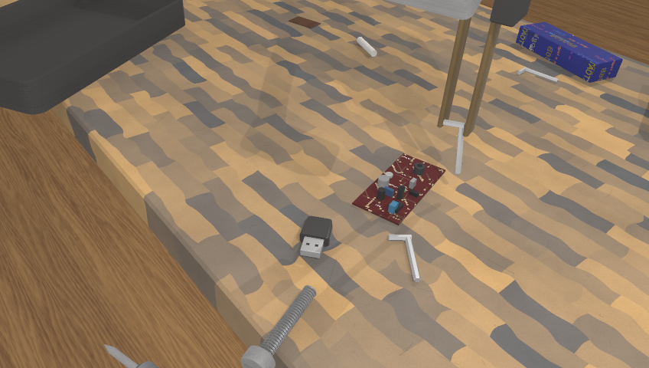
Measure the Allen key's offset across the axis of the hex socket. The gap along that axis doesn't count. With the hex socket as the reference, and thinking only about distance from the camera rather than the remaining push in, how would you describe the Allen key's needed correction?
Further from the camera
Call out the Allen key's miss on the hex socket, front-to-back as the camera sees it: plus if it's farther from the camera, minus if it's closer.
-12.8 mm
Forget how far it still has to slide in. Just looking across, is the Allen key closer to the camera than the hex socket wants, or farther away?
closer
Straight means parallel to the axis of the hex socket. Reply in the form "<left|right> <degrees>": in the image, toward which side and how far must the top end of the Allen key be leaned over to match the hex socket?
right 8
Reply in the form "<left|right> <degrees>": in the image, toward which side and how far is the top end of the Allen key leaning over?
left 8
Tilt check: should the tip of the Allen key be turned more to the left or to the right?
left
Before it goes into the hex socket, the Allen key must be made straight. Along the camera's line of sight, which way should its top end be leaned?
Toward the camera
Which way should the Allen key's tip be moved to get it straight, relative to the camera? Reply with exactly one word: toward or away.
away
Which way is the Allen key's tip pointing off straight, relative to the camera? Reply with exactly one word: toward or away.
toward
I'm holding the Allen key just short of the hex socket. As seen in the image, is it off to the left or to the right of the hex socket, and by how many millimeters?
To the right, 26.5 mm
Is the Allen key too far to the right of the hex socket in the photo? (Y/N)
Y
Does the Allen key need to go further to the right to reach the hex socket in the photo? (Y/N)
N
